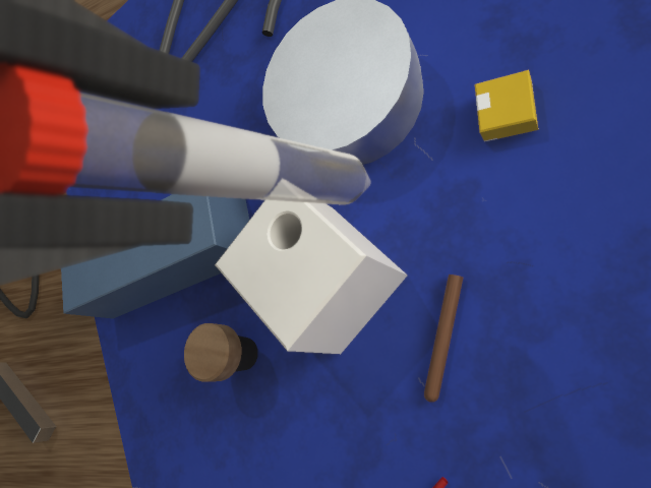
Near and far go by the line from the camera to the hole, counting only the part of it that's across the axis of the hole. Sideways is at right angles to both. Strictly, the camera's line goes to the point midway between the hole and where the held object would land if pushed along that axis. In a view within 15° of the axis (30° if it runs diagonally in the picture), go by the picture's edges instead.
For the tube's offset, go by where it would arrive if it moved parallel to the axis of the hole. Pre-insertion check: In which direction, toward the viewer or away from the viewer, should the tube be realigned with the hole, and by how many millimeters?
Away from the viewer, 37 mm

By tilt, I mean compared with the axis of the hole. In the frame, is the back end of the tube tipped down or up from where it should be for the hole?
down

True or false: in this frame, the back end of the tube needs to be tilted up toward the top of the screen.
True

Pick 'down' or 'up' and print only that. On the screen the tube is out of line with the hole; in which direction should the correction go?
down

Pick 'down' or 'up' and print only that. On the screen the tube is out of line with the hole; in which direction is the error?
up
